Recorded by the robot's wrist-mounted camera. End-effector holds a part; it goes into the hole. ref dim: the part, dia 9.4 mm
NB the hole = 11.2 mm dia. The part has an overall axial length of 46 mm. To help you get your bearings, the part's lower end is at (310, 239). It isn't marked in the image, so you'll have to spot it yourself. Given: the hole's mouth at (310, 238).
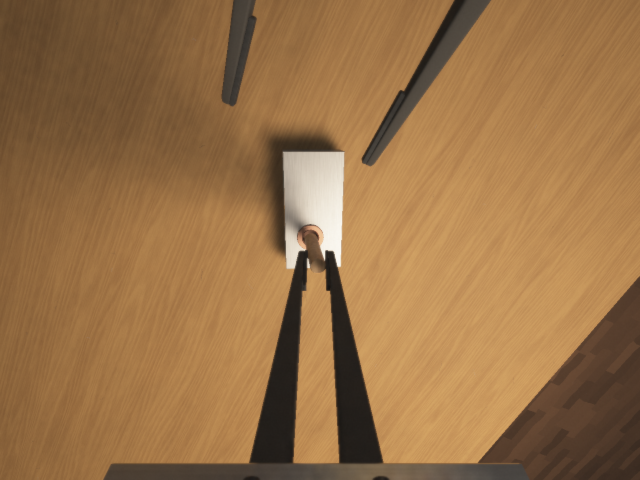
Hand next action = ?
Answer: It's lined up and straight, so slide it straight in.
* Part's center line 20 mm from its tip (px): (313, 249)
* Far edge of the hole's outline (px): (312, 245)
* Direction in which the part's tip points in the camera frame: [-0.11, -0.33, 0.94]
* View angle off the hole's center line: 20 deg
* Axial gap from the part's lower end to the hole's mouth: 2.0 mm
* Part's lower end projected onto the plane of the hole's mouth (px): (310, 238)
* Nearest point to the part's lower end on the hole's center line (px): (310, 239)
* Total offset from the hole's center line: 0.3 mm
